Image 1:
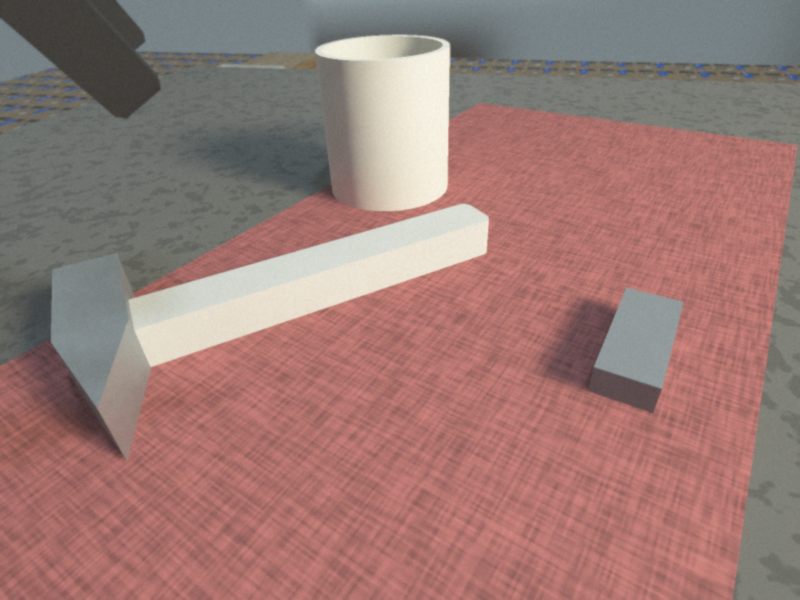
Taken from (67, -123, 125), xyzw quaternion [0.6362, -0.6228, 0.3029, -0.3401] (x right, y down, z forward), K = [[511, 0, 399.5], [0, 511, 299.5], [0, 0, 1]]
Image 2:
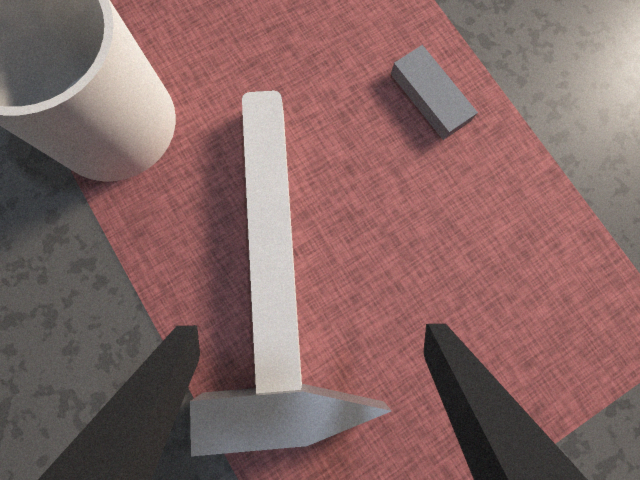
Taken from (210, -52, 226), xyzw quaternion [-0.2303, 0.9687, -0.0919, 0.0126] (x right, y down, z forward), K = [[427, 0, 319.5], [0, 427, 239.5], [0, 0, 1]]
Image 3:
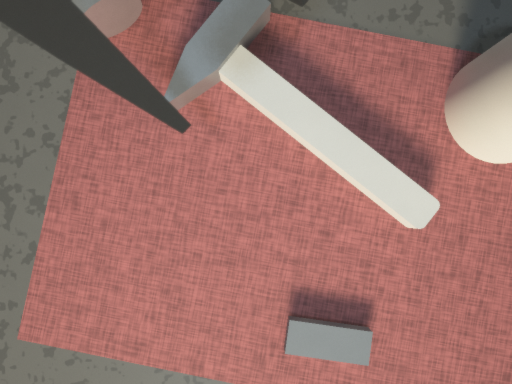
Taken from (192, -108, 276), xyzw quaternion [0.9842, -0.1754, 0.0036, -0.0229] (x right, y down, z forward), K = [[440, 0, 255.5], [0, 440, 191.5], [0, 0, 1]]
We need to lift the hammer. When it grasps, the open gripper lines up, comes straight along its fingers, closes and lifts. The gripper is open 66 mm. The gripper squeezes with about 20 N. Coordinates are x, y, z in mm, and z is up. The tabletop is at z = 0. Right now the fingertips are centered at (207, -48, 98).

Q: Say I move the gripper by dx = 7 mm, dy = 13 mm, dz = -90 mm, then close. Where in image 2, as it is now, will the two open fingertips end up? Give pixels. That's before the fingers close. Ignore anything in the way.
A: (220, 349) and (353, 348)

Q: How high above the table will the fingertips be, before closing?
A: 8 mm

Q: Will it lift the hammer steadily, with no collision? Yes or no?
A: Yes

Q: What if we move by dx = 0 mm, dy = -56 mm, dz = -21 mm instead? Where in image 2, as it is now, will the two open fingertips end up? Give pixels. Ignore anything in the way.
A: (290, 195) and (472, 195)

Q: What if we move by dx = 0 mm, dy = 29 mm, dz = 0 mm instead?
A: (146, 436) and (382, 433)

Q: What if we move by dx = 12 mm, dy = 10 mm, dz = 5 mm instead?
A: (139, 352) and (376, 350)

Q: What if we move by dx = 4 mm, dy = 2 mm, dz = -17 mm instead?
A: (199, 338) and (399, 336)

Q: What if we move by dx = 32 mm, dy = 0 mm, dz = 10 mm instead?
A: (86, 287) and (328, 286)

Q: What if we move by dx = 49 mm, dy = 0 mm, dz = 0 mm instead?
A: (54, 264) and (276, 263)

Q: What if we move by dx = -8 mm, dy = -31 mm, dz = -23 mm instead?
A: (279, 266) and (463, 266)
